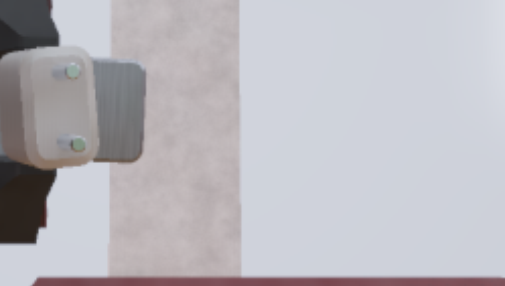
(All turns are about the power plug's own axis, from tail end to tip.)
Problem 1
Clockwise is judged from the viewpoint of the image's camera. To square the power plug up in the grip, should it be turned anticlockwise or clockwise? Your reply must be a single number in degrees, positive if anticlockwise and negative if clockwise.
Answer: -6
